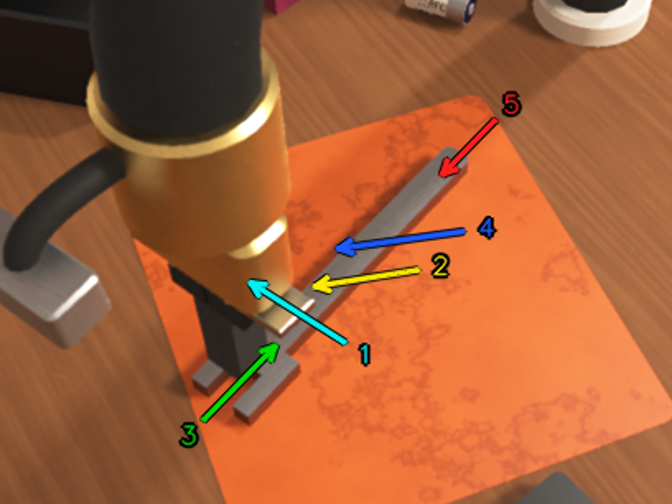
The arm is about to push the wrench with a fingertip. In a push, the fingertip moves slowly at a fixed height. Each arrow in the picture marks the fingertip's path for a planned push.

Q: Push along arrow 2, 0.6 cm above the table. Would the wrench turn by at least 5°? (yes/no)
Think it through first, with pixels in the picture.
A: The push goes from (417, 270) to (315, 286).
In the picture, it goes mostly left.
The center of mass is at (337, 281).
The push's line passes through the center of mass.
Pushing left, through the center of mass, slides it with almost no turn.
Answer: no
